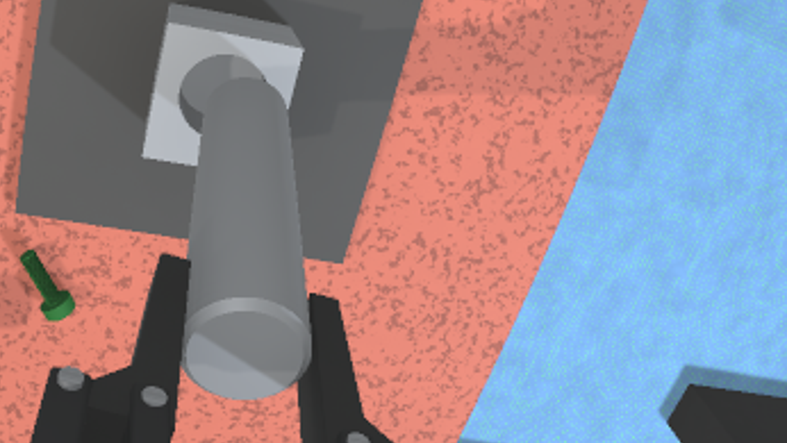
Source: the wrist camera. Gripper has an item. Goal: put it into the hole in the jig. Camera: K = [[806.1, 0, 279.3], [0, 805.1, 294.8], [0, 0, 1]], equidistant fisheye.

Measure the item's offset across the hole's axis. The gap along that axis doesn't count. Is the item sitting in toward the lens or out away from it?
out
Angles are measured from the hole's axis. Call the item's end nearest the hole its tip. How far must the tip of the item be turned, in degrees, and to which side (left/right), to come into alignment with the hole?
5 degrees, left
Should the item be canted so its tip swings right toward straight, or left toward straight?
Left
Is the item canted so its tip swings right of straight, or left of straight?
Right
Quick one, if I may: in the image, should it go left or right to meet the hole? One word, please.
left
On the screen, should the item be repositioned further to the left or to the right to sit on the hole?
It should be repositioned further to the left.
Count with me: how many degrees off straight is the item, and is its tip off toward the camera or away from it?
4 degrees, toward the camera.
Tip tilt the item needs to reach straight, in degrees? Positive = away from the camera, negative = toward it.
+4°
